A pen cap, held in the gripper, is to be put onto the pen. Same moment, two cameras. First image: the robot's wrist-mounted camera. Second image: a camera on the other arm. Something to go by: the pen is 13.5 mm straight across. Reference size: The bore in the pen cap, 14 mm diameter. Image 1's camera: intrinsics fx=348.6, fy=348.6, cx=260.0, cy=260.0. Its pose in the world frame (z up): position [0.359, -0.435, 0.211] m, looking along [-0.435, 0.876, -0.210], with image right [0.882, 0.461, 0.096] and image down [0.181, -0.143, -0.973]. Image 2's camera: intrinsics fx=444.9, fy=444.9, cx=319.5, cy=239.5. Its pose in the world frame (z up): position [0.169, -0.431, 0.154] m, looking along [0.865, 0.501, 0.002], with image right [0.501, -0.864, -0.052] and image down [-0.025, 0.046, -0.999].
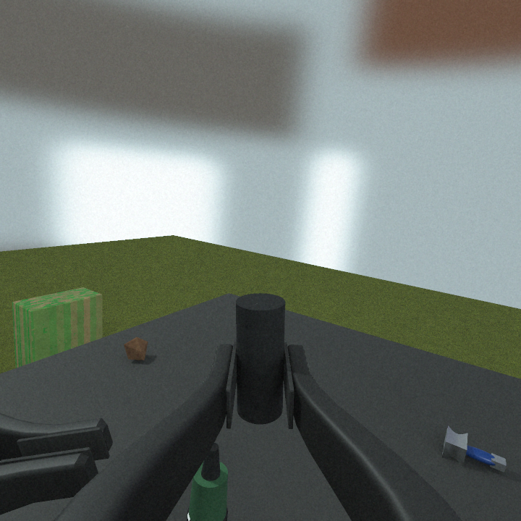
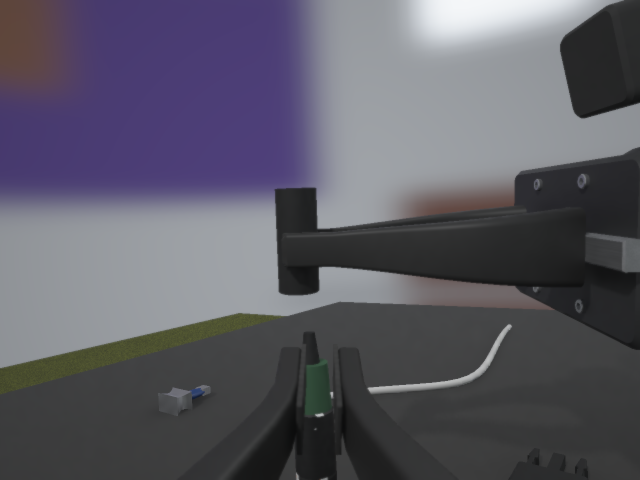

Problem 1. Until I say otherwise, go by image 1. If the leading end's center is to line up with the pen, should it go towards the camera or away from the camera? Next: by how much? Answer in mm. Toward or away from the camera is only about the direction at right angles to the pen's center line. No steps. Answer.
Towards, 4 mm

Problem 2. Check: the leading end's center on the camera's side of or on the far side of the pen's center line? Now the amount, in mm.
Far side, 4 mm

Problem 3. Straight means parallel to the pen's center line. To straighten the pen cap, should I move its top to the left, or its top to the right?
Top to the right

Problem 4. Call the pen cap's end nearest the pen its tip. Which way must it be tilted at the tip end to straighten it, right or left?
left

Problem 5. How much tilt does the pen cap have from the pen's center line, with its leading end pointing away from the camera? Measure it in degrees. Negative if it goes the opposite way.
1.4
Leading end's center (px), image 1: (259, 409)
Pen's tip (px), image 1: (212, 446)
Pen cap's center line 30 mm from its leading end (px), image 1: (260, 329)
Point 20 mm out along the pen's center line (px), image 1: (216, 395)
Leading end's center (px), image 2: (299, 291)
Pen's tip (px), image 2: (309, 332)
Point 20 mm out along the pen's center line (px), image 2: (306, 276)
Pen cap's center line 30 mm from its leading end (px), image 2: (296, 214)
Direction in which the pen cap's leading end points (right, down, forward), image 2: [0.03, 1.00, 0.09]
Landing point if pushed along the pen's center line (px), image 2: (300, 324)
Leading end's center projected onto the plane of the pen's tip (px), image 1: (256, 441)
